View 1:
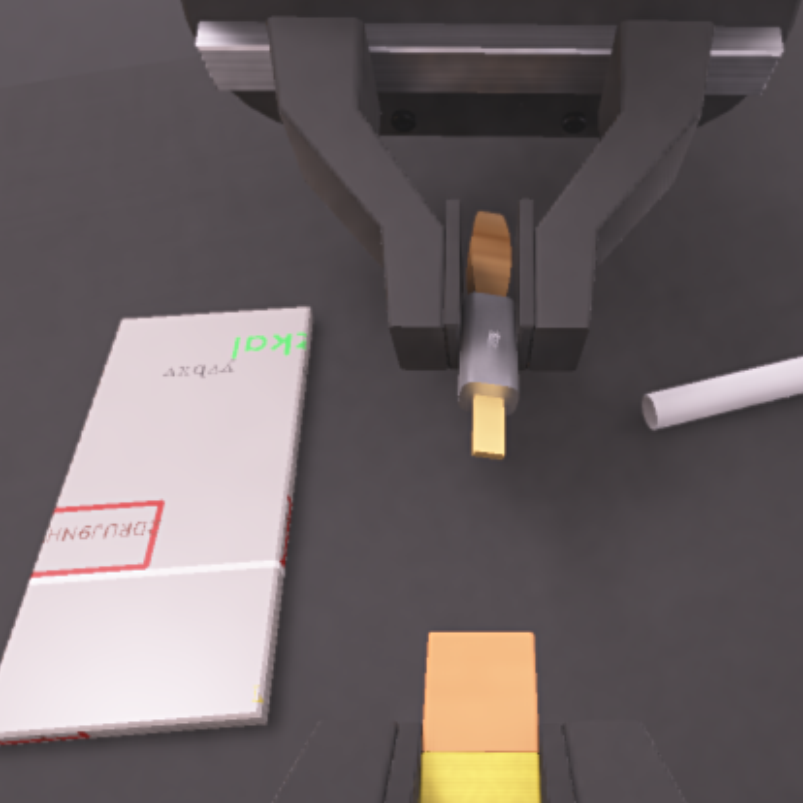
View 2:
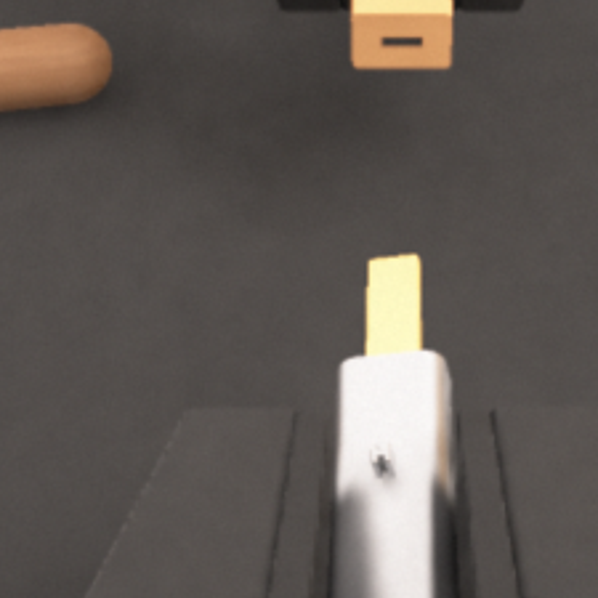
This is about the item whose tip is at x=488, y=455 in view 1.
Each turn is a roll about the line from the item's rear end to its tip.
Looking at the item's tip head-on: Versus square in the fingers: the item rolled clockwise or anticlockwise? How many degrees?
Clockwise, 10 deg
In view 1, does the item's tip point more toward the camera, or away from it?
Toward
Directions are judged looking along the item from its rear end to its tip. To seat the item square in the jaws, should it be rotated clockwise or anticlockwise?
Clockwise
